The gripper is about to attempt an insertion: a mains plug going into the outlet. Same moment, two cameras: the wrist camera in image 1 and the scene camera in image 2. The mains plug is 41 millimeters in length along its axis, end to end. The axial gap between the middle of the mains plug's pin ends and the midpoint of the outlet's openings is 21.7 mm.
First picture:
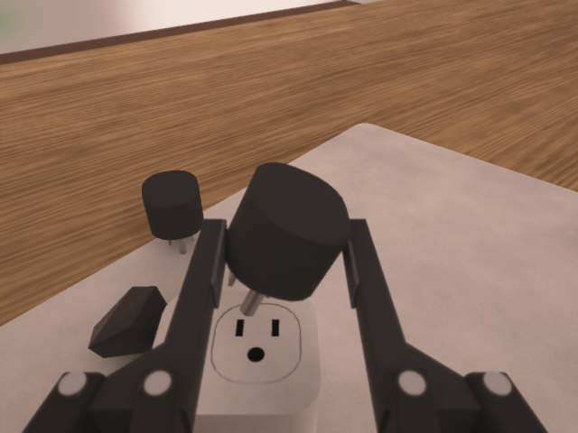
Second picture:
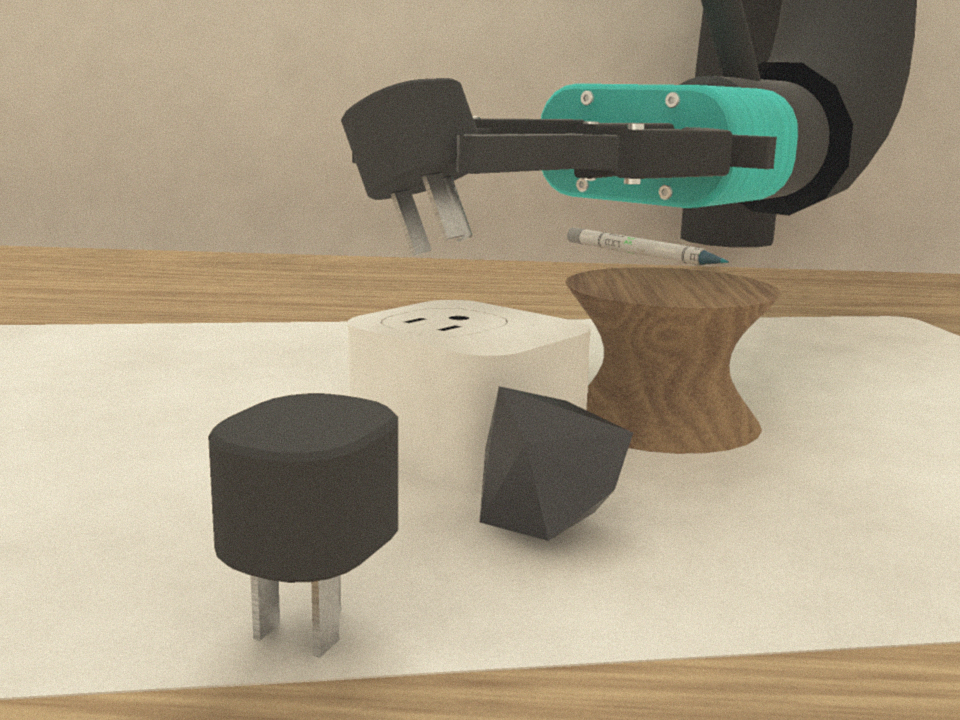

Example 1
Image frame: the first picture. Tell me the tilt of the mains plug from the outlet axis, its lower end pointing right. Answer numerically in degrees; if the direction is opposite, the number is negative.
-25
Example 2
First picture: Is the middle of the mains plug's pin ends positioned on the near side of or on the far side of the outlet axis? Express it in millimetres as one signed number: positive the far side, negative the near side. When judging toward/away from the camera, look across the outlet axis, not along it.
+0.3
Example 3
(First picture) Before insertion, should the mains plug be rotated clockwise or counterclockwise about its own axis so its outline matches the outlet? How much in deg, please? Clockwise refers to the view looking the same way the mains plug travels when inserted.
0 deg
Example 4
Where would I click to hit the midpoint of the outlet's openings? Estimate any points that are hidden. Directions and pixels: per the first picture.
(256, 339)
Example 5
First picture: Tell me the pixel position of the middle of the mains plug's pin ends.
(247, 297)
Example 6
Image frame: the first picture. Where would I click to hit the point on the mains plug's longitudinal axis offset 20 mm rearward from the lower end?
(273, 252)
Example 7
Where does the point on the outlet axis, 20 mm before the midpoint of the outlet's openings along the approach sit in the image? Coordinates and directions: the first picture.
(254, 301)
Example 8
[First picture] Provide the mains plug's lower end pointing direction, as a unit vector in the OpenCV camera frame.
[-0.42, 0.75, 0.51]
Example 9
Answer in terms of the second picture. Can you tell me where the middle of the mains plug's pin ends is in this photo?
(450, 243)
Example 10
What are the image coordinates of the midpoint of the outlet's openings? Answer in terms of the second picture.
(444, 321)
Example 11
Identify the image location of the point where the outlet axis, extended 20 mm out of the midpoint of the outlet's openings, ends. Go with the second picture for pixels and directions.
(445, 248)
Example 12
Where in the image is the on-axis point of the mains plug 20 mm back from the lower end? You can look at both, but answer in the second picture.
(426, 172)
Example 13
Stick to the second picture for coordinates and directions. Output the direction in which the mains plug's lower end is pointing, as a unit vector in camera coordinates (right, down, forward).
[0.33, 0.94, 0.02]
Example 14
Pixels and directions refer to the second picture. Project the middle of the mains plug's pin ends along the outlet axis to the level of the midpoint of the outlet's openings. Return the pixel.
(449, 322)
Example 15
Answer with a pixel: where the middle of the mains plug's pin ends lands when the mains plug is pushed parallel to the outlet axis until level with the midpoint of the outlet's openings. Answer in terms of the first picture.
(251, 339)
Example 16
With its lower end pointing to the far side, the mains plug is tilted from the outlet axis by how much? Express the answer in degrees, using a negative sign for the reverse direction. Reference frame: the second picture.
-15
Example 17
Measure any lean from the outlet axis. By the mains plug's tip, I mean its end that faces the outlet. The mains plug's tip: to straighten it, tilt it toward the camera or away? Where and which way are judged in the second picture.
Away, by 15°.
